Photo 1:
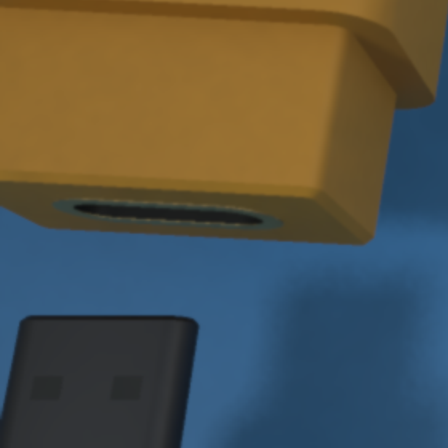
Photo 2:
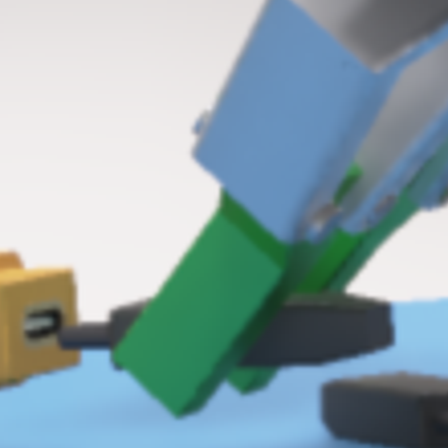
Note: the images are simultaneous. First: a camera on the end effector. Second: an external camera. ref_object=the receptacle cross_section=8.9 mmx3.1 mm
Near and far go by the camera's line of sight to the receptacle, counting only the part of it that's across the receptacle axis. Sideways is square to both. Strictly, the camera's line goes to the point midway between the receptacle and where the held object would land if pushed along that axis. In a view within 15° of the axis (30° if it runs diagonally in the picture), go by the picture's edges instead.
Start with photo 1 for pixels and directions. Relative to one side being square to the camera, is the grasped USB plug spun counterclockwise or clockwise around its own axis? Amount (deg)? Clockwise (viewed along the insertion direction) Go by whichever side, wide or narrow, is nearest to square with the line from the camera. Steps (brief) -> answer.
Across its tip, its midline runs from (24, 318) to (197, 318)
Square to the camera, that would run from (15, 312) to (202, 323)
So it's rolled about 24° counterclockwise
=> counterclockwise, 24 degrees
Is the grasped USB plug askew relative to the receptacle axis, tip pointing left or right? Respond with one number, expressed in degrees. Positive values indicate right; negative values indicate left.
-3
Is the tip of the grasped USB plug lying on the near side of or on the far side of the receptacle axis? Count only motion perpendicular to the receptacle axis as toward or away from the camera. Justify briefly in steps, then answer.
Photo 1: tip at (110, 318), receptacle at (169, 214)
Photo 2: tip at (72, 336), receptacle at (43, 324)
Let g be the gap along the axis, d the offset away from photo 1's camera, and s the offset to the right in photo 1
s ≈ -1.6 mm
In photo 1 it looks 5.1 mm out along the axis: 0.98 g + 0.19 d = 5.1
In photo 2 it looks 1.4 mm across the axis (down is positive): 0.96 d + 0.29 s = 1.4
Solving: g = 4.8 mm, d = 1.9 mm
=> far side
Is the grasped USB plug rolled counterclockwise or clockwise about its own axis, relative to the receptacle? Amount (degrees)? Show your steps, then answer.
Across its tip, its midline runs from (24, 318) to (197, 318)
Matched to the receptacle, that would run from (23, 318) to (198, 318)
So it's rolled about 1° counterclockwise
=> counterclockwise, 1 degree
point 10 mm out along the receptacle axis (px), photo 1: (122, 432)
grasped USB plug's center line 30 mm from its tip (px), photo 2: (317, 329)
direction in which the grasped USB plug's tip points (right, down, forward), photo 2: [-0.90, -0.03, 0.43]
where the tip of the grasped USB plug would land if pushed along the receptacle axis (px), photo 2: (34, 337)
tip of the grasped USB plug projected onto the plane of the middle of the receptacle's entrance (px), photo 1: (133, 217)
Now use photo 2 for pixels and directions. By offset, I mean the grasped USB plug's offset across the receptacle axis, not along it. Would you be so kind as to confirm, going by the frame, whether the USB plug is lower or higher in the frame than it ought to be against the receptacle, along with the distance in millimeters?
Lower, 1.4 mm
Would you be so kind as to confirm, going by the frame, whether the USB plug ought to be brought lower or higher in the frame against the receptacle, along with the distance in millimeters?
Higher, 1.4 mm
